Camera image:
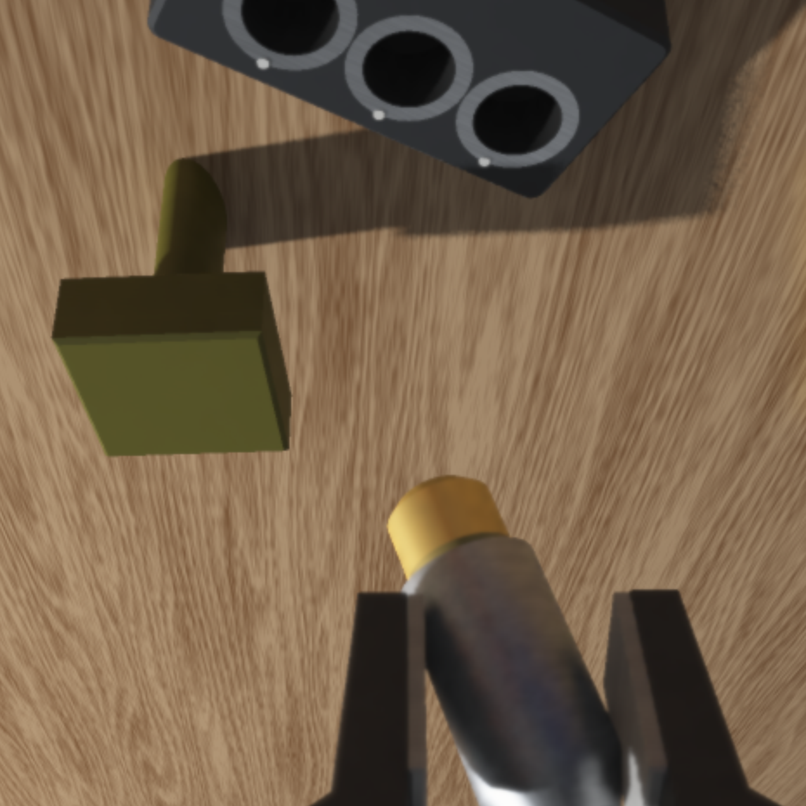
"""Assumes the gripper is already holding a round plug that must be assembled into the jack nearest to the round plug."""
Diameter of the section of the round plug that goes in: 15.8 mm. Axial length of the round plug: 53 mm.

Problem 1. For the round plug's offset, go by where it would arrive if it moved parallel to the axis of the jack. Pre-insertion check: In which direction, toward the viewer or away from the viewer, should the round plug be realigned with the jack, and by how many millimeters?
Toward the viewer, 2.5 mm
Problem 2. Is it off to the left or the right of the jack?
right
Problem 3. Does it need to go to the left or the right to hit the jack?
left
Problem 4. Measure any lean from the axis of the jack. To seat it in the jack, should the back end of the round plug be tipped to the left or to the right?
left
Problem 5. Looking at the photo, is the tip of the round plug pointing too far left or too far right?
It's pointing too far left.
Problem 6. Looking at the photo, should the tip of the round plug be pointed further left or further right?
It should be pointed further right.
